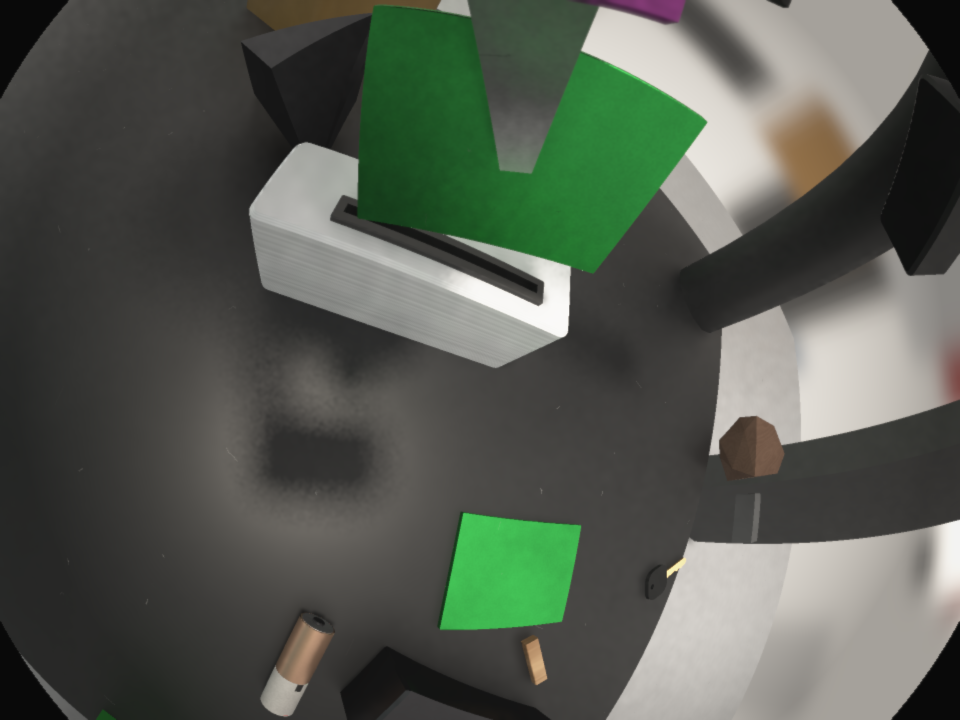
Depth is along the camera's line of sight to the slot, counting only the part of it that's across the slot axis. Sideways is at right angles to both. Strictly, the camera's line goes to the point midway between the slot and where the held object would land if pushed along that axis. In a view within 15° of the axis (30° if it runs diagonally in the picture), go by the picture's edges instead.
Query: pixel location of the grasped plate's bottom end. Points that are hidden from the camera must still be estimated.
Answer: (481, 239)

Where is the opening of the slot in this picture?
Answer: (447, 248)

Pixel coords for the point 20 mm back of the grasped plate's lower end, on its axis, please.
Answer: (504, 181)

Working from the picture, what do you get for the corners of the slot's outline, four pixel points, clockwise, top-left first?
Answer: (347, 203), (537, 284), (537, 293), (343, 211)

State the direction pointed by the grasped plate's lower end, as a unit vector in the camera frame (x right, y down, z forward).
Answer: [-0.26, 0.44, 0.86]

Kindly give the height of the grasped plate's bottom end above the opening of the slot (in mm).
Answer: 16 mm

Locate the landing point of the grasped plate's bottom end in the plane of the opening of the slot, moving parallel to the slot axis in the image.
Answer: (457, 266)

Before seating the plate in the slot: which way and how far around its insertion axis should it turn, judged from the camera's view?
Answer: clockwise 3°

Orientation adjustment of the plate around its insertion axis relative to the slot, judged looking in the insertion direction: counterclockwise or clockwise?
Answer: clockwise

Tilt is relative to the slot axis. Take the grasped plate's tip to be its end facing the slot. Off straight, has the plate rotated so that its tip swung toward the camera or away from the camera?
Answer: Toward the camera

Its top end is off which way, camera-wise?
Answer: Away from the camera.

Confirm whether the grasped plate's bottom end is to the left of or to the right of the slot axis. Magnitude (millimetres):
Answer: right, 6 mm

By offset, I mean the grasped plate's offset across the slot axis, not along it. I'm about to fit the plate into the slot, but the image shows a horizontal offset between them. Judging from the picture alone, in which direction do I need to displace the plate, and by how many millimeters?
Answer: Left, 6 mm.

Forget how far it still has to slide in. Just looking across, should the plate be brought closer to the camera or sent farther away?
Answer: farther away

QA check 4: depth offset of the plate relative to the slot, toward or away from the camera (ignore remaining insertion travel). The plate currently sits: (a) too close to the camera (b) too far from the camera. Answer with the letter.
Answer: a

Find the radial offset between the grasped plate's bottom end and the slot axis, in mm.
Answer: 7 mm
